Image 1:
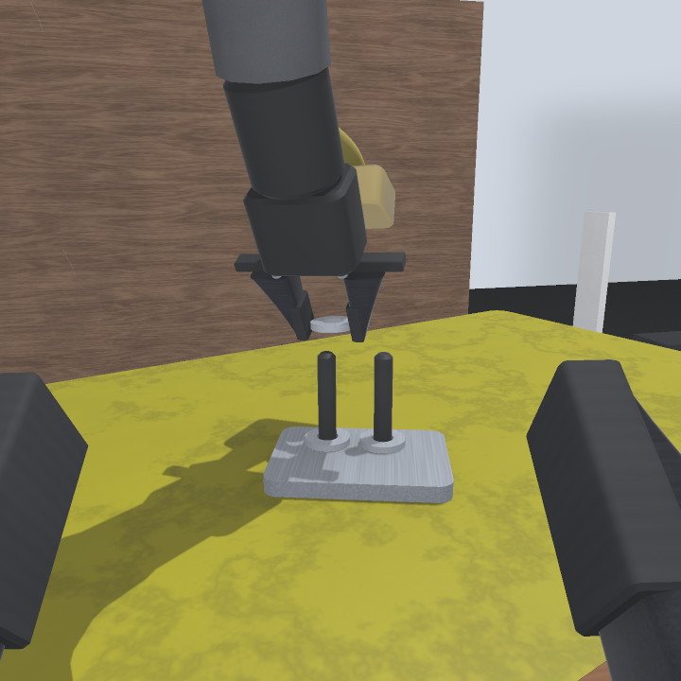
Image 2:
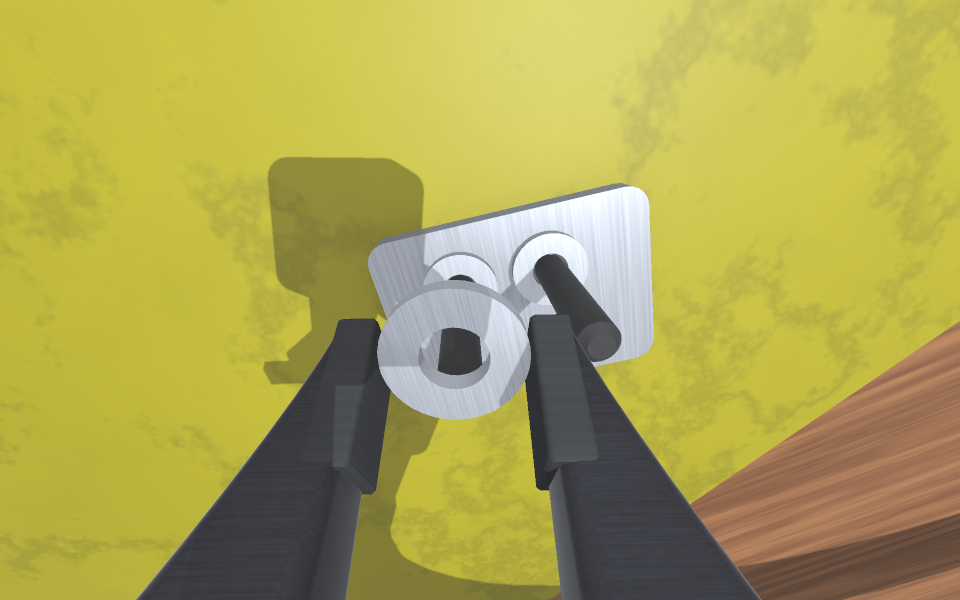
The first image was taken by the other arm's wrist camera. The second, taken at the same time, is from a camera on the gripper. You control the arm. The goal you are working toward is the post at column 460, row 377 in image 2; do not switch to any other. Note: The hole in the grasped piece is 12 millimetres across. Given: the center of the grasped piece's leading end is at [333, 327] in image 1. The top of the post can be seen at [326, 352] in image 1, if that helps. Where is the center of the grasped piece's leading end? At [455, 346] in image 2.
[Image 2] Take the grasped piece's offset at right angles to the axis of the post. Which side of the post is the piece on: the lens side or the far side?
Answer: the lens side
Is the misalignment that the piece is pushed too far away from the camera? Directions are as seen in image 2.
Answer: No
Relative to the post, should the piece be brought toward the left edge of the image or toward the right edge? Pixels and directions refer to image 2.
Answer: It should be brought toward the right edge.
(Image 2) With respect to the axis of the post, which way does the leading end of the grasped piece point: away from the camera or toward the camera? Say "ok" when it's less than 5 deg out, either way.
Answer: ok
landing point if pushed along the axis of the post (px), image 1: [333, 345]
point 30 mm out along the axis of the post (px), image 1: [325, 298]
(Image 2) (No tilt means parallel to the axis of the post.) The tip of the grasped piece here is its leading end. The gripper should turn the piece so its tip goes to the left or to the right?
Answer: So the tip goes to the left.
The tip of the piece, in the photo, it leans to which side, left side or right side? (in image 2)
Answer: right
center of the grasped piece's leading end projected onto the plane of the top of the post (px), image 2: [456, 319]
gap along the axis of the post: 10.5 mm
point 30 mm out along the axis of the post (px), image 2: [459, 502]
